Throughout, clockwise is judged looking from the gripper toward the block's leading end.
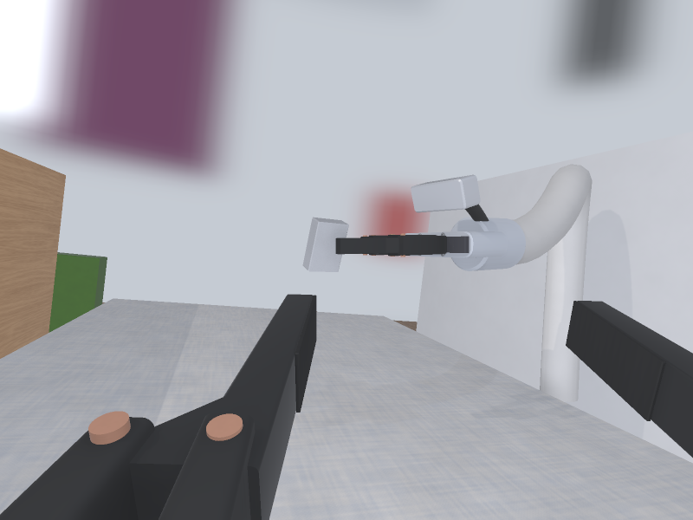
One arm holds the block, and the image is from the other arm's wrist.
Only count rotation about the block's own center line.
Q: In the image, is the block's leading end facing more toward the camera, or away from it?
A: toward
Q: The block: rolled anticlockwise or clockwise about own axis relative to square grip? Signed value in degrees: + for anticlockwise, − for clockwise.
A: 19.2
